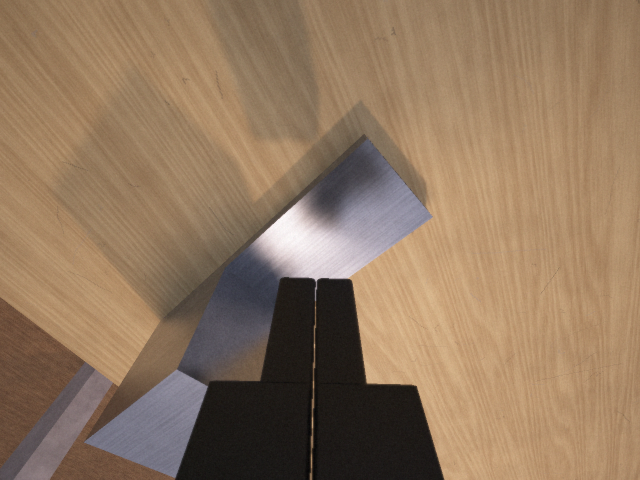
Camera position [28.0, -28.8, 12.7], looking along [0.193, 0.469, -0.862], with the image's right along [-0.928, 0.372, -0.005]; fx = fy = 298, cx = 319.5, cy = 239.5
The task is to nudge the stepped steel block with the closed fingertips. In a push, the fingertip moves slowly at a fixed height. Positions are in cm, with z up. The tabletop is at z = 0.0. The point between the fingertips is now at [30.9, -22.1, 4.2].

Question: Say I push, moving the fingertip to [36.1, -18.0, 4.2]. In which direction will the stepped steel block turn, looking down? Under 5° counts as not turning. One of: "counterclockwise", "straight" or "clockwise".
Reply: clockwise

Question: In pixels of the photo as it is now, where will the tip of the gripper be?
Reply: [246, 388]

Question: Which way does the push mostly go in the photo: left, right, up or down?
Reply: down

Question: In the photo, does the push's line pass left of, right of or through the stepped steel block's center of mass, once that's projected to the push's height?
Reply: Right of it
